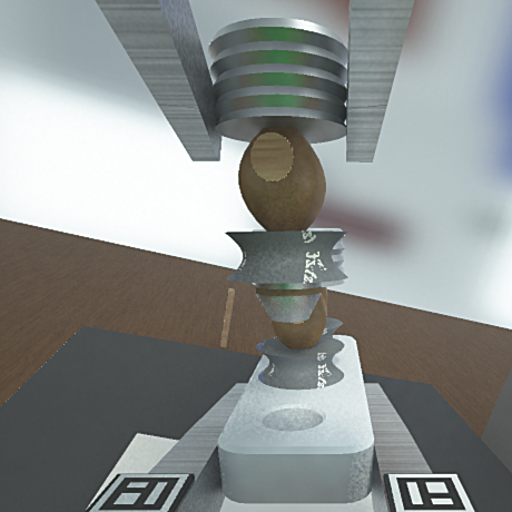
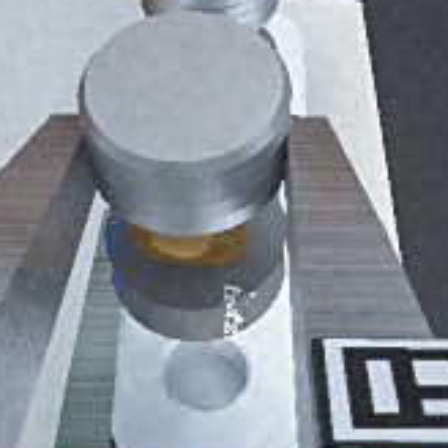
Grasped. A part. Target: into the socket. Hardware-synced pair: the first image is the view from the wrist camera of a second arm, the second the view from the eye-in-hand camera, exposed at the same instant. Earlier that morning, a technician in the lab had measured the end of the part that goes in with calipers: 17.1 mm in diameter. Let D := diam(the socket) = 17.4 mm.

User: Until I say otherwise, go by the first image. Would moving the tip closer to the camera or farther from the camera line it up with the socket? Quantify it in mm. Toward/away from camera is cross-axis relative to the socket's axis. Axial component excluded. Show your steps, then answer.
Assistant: The first image: tip at [289, 318], socket at [292, 416]
The second image: tip at [201, 293], socket at [205, 369]
Let g be the gap along the axis, d the offset away from the first image's camera, and s the offset to the right in the first image
s ≈ 0.3 mm
In the first image it looks 26.4 mm out along the axis: 0.92 g + 0.4 d = 26.4
In the second image it looks 13.9 mm out along the axis: 0.42 g + 0.91 d = 13.9
Solving: g = 27.6 mm, d = 2.5 mm
Final answer: 2.5 mm closer
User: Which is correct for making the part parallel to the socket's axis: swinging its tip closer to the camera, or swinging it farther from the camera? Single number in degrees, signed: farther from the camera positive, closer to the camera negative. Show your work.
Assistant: Tip at [289, 318]
50 mm back along its center line: [281, 101]
If it were straight, that would be at [281, 100]
The difference has a component of 1.4 px farther from the camera
At about 1.1 px/mm, that's 1.4 / 1.1 = 1.3 mm
Its rear end leans asin(1.3 / 50) = 1° that way, so its tip points closer to the camera
Final answer: 1
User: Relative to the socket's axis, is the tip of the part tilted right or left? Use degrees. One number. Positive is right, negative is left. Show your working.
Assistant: Tip at [289, 318]
50 mm back along its center line: [281, 101]
If it were straight, that would be at [281, 100]
The difference has a component of 0.4 px left
At about 4.38 px/mm, that's 0.4 / 4.38 = 0.1 mm
Its rear end leans asin(0.1 / 50) = 0° that way
Final answer: 0
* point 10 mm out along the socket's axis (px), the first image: [291, 383]
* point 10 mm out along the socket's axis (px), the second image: [204, 347]
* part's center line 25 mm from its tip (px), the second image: [195, 219]
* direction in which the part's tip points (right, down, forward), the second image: [0.01, 0.60, 0.80]
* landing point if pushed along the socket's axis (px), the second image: [206, 357]
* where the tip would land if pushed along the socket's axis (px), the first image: [293, 413]
